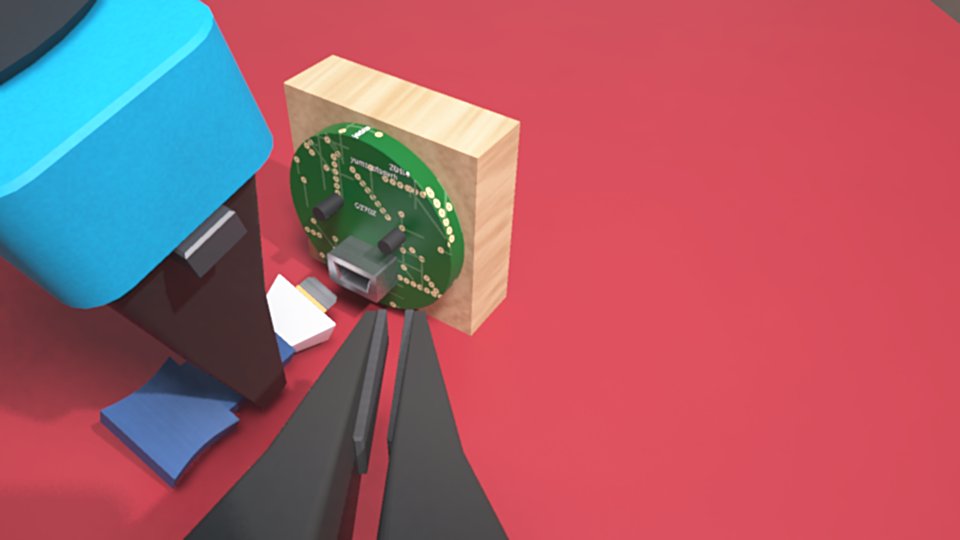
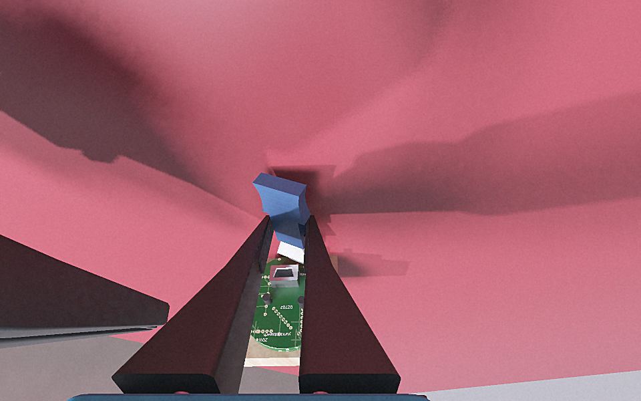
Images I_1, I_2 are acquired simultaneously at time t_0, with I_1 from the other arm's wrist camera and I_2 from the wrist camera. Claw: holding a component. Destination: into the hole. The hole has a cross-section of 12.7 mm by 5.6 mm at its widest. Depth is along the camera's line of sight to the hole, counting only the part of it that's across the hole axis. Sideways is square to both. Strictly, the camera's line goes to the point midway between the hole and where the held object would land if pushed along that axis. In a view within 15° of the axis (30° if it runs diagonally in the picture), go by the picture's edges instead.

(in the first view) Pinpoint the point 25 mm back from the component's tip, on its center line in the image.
(265, 340)
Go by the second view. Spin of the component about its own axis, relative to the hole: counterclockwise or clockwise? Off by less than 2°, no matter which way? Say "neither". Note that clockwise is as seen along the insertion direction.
clockwise
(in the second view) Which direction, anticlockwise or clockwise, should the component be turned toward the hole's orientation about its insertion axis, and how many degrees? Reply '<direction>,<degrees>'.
anticlockwise,24.5
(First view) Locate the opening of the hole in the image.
(352, 278)
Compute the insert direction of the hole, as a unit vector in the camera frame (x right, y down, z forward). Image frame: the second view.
[0.07, 0.67, 0.74]
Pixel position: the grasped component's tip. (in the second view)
(298, 259)
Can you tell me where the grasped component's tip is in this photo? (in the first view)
(324, 290)
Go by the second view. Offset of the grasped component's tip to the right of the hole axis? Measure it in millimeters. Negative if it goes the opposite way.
11.3
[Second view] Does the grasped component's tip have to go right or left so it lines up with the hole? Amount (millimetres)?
11.3 mm left
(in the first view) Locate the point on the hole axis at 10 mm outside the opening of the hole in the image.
(329, 297)
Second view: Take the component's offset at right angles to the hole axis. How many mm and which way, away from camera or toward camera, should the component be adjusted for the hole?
4.2 mm toward the camera.
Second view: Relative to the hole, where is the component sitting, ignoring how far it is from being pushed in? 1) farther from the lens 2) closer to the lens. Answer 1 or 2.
1
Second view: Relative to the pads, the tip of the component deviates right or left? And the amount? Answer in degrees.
4.0° right
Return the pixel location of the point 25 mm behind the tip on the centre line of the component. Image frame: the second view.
(292, 237)
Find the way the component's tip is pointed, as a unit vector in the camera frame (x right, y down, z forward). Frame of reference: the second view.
[0.07, 0.67, 0.74]
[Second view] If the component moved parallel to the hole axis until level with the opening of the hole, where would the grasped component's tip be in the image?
(298, 261)
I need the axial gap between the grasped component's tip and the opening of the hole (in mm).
2.9
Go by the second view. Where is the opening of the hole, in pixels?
(283, 272)
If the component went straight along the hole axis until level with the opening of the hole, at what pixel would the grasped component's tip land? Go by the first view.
(330, 284)
